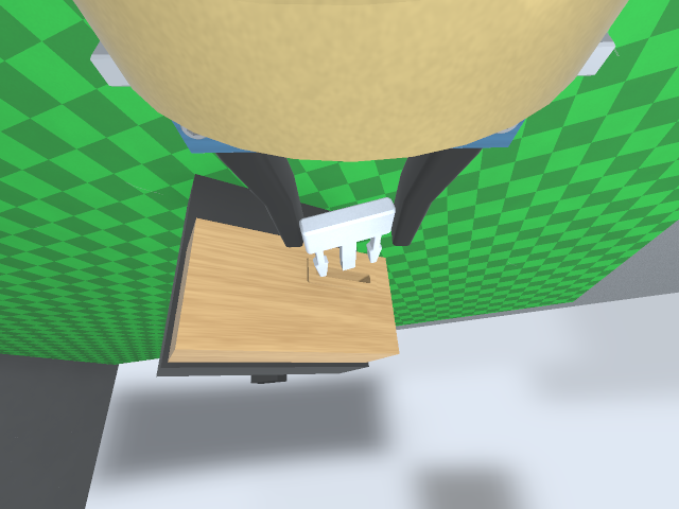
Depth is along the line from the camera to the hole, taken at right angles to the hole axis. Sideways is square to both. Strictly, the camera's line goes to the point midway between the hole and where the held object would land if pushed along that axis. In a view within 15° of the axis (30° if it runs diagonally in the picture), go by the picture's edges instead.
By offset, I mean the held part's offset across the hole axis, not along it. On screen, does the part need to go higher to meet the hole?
No
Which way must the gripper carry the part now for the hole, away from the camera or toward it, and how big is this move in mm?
Away from the camera, 1.2 mm.
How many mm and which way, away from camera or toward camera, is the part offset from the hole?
1.2 mm toward the camera.
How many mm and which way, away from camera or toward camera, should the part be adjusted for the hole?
1.2 mm away from the camera.
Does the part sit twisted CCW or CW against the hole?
It sits twisted 12° CCW.
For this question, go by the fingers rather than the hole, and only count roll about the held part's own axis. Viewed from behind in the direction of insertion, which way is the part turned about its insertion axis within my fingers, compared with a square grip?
Anticlockwise
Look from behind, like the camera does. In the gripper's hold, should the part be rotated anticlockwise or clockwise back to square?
It should be rotated clockwise by 16 degrees.
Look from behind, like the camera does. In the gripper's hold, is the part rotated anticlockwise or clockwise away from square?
It's rotated anticlockwise by 16 degrees.
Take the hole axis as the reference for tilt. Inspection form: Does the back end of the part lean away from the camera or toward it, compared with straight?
The back end leans 26° toward the camera.
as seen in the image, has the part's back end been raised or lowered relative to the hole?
it's been raised.
